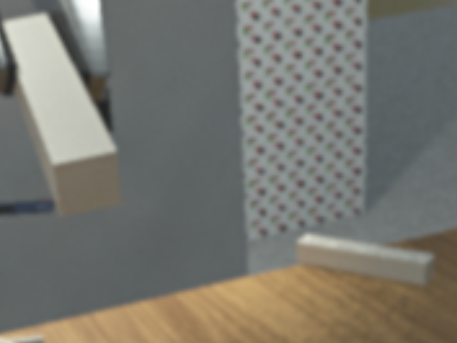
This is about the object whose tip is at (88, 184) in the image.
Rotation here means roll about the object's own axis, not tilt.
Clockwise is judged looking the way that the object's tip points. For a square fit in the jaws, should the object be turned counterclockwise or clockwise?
Counterclockwise

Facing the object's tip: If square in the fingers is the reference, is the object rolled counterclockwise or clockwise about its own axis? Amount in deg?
Counterclockwise, 18 degrees

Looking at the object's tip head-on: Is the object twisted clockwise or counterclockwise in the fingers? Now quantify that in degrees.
Counterclockwise, 18 degrees
